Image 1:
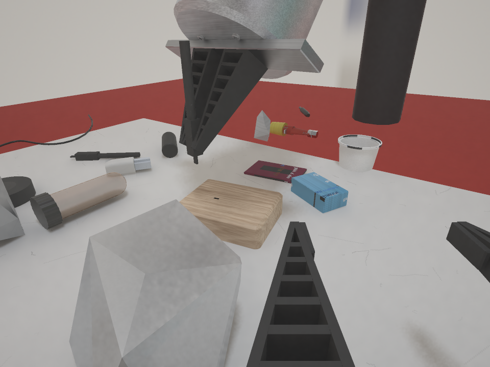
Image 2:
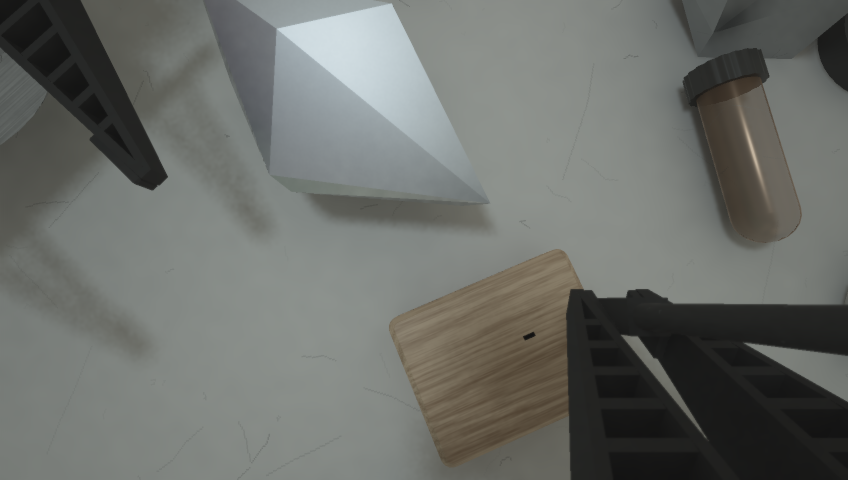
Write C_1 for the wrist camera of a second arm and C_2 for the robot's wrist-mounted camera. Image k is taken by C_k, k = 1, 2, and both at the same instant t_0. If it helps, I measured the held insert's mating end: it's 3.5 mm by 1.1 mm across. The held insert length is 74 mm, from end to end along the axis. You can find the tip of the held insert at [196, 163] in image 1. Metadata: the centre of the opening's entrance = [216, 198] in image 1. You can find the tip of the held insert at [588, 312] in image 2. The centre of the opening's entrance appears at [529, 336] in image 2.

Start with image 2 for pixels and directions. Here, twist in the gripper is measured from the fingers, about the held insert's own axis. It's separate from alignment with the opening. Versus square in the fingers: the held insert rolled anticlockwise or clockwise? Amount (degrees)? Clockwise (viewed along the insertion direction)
0.0 degrees

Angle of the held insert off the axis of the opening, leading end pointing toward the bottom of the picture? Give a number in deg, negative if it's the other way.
0.0

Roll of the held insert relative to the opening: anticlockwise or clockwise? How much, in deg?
Clockwise, 22.9 degrees

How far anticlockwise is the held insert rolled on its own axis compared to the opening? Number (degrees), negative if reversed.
-22.9

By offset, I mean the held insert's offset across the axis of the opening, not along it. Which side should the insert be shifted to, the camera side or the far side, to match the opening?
The camera side, 7.5 mm.
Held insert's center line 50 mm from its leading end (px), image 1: [188, 85]
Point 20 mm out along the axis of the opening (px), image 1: [214, 172]
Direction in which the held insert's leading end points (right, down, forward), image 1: [0.02, 0.89, 0.45]
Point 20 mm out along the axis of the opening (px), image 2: [547, 342]
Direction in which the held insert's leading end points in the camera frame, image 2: [0.00, 0.15, 0.99]
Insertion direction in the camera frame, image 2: [0.00, 0.15, 0.99]
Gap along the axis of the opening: 26.3 mm
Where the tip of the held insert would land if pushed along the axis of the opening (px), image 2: [556, 310]
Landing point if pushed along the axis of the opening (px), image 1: [199, 197]

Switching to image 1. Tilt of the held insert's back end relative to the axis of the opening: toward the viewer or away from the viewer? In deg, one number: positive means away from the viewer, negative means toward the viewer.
0.0
